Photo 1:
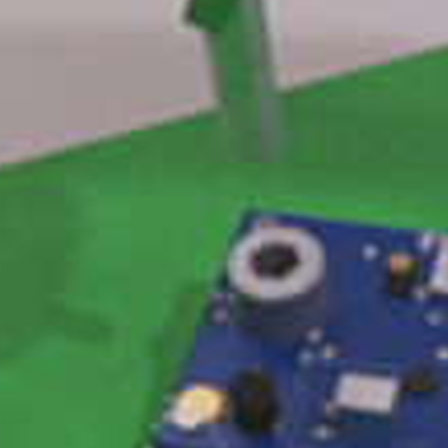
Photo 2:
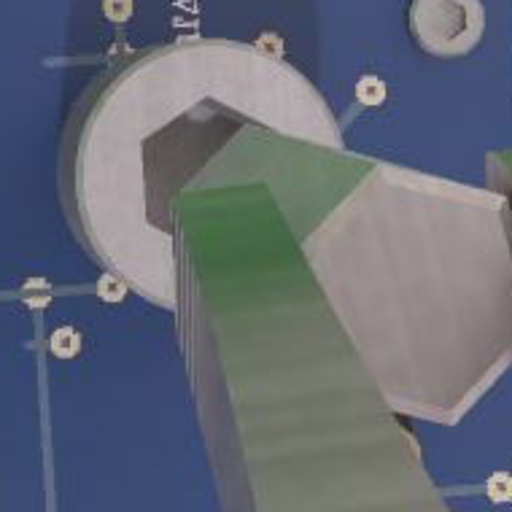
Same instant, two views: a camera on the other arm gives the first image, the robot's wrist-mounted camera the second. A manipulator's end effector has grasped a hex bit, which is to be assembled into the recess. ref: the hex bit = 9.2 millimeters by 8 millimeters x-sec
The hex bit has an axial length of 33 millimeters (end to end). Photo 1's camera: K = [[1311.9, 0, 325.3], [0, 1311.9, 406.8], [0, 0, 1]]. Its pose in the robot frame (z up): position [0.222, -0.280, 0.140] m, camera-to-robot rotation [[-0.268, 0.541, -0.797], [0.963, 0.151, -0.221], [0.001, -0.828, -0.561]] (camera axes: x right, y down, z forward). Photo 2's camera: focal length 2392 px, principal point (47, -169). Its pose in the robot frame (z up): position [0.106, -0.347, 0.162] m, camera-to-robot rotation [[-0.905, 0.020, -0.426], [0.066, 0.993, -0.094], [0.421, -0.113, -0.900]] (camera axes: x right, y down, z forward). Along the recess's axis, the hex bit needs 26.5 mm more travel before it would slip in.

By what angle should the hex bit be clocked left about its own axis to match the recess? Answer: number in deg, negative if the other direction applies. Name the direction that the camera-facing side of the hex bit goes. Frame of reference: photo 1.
12

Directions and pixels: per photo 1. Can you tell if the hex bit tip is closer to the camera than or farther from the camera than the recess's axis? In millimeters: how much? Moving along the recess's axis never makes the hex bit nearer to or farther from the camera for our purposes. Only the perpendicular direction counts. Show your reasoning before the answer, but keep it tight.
Tip at (254, 147), recess at (274, 260)
Gap along the axis ≈ 26.5 mm
Pushed straight in, it lands at (275, 268)
Its miss has a component of 7.7 px closer to the camera
Scale that way ≈ 4.4 px/mm
Offset = 7.7 / 4.4 = 1.8 mm
Final answer: 1.8 mm closer

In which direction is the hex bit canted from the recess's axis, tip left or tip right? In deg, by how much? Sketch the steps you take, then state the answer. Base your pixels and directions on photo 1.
Tip at (254, 147)
20 mm back along its center line: (236, 40)
If it were straight, that would be at (234, 37)
The difference has a component of 1.0 px right
At about 7.31 px/mm, that's 1.0 / 7.31 = 0.1 mm
Its tail end leans asin(0.1 / 20) = 0° that way
Final answer: 0 degrees

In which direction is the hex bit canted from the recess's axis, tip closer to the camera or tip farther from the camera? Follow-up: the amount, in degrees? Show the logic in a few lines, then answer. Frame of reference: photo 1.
Tip at (254, 147)
20 mm back along its center line: (236, 40)
If it were straight, that would be at (234, 37)
The difference has a component of 3.2 px closer to the camera
At about 4.55 px/mm, that's 3.2 / 4.55 = 0.7 mm
Its tail end leans asin(0.7 / 20) = 2° that way, so its tip points farther from the camera
Final answer: 2 degrees farther
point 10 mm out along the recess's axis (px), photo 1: (267, 217)
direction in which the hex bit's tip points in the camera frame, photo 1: [0.08, 0.57, 0.82]
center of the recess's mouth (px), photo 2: (213, 177)
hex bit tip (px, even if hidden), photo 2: (269, 217)
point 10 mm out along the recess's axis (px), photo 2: (242, 185)
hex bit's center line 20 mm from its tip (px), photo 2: (348, 259)
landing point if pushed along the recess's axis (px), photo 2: (186, 190)
